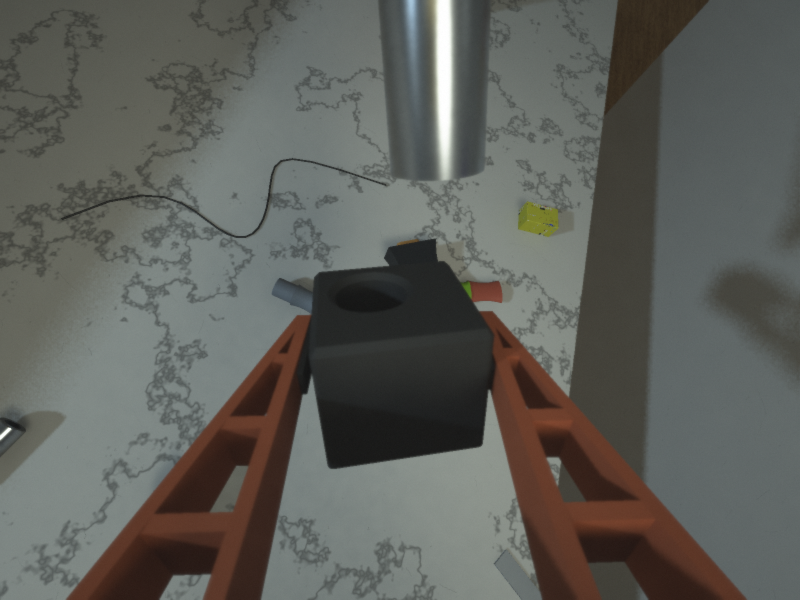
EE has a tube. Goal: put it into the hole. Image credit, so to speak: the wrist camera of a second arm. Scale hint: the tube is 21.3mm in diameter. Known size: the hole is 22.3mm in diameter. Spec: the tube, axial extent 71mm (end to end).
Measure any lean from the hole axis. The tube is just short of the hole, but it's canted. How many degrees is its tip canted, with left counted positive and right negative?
-2.2°

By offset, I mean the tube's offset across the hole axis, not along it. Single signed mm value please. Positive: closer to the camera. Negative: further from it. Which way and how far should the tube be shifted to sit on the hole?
-14.7

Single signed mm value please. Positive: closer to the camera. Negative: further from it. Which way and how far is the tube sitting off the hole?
14.7

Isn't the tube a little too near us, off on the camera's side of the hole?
Yes

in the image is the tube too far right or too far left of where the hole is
too far right

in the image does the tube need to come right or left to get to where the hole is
left
